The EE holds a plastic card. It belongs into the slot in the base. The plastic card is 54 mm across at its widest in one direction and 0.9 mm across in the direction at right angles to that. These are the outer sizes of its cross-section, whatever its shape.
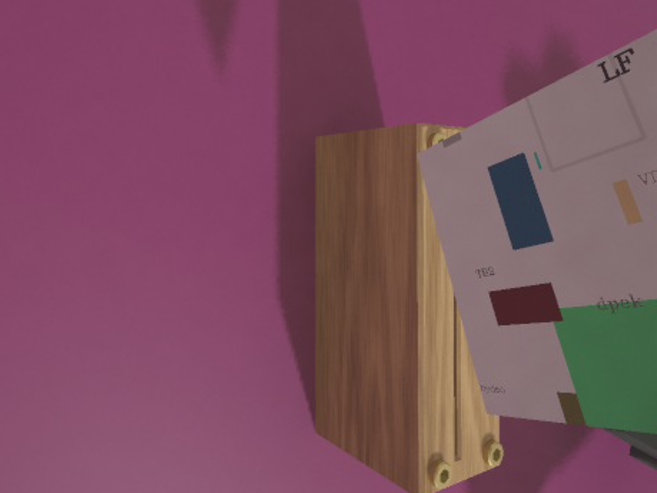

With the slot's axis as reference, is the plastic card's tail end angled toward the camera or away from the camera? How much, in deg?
toward, 13 deg

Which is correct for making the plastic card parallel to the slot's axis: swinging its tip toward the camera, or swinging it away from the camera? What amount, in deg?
toward, 13 deg

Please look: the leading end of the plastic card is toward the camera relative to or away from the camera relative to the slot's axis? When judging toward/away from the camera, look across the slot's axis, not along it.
toward

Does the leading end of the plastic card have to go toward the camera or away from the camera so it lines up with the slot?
away

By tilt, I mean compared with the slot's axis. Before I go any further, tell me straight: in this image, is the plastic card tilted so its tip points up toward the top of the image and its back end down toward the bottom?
No

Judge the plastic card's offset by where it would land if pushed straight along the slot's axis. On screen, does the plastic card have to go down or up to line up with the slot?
Down

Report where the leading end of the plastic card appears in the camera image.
(449, 274)

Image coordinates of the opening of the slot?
(457, 350)

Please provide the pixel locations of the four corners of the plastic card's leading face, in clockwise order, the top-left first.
(417, 160), (420, 160), (487, 405), (483, 406)

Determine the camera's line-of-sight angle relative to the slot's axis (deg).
57 deg

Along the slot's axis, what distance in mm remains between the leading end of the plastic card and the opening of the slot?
13.9 mm

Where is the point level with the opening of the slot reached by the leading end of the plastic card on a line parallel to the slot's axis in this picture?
(395, 265)
